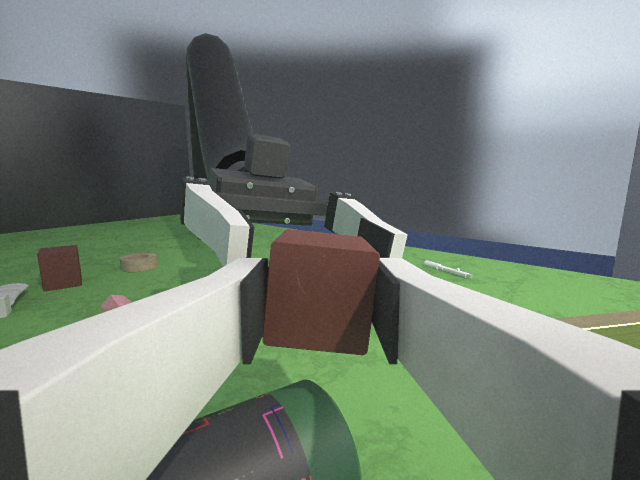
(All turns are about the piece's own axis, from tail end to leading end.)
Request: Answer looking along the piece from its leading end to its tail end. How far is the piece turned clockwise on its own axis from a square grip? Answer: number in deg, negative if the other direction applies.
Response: -6
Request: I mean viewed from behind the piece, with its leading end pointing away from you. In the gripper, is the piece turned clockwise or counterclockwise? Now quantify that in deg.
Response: 6° clockwise
